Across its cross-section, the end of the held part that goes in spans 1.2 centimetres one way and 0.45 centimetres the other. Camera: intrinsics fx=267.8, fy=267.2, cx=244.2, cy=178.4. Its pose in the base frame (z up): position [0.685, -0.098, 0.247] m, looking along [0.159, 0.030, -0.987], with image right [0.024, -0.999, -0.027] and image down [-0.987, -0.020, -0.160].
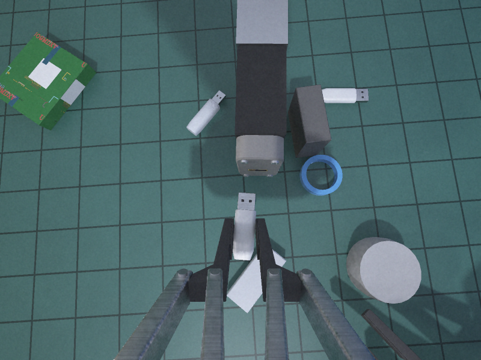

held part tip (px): x=247, y=193
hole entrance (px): x=257, y=170
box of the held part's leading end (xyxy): [238, 192, 255, 194]
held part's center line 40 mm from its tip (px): x=242, y=251
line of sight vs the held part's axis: 82°
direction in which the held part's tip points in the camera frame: [0.07, -0.98, 0.19]
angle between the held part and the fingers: 62°
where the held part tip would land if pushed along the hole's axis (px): x=247, y=170
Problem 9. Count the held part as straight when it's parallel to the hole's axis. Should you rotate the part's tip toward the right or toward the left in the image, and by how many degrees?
Toward the left, 3°
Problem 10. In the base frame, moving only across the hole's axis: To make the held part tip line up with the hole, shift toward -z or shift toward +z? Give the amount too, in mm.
Can't tell exactly from this view: somewhere between 6.0 mm -z and 10.0 mm +z. I'd look again from closer, or from another side.
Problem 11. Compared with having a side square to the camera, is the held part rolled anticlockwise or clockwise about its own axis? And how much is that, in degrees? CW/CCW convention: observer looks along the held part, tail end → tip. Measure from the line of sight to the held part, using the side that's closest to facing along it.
Unclear from this view: somewhere between 9° clockwise and 18° anticlockwise. A closer look or another angle would help.
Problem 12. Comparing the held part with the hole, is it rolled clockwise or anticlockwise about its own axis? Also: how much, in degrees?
Can't tell exactly from this view: somewhere between 10° clockwise and 18° anticlockwise. I'd look again from closer, or from another side.
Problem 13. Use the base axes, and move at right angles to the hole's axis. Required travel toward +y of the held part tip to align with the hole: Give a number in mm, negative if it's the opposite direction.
-7.2
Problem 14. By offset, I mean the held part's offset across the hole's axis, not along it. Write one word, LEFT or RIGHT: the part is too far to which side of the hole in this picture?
LEFT
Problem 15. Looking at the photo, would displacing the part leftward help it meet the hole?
No
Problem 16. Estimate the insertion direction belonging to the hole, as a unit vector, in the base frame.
[1.00, 0.00, 0.00]
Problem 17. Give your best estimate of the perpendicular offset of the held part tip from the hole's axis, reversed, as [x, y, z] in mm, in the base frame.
[0.0, -7.2, 2.7]
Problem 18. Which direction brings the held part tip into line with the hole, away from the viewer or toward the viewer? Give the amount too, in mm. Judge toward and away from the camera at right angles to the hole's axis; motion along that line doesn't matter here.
Can't tell exactly from this view: somewhere between 9.0 mm toward and 7.0 mm away. A closer look or another angle would help.
